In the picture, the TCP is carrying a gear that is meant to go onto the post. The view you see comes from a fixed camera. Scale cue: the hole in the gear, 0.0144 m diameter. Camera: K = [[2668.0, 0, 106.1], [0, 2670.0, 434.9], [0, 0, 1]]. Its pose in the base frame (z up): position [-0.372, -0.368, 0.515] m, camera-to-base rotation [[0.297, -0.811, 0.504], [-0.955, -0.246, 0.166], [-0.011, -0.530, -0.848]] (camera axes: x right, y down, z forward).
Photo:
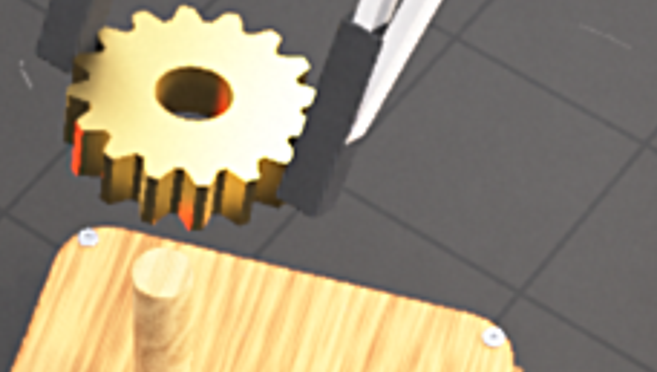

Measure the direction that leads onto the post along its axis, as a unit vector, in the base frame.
[0.00, 0.00, -1.00]
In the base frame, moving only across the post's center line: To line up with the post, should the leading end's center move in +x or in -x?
+x
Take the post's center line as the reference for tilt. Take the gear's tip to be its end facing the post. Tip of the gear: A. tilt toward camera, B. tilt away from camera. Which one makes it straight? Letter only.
B
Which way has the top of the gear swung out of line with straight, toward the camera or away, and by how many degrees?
Away from the camera, 7°
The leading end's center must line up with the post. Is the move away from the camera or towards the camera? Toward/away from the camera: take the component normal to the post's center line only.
away
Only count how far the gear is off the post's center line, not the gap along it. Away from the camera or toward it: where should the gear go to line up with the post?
Away from it
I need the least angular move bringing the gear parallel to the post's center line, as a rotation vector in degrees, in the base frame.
[-3, -8, 0]
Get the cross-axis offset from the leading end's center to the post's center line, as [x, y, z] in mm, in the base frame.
[2.7, 5.1, 0.0]
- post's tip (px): (163, 272)
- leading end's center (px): (187, 140)
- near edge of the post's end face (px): (162, 297)
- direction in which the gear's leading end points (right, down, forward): [-0.08, 0.63, 0.77]
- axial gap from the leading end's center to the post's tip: 46.5 mm
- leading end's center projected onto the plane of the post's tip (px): (184, 289)
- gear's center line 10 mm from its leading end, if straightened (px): (188, 105)
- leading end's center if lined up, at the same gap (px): (164, 122)
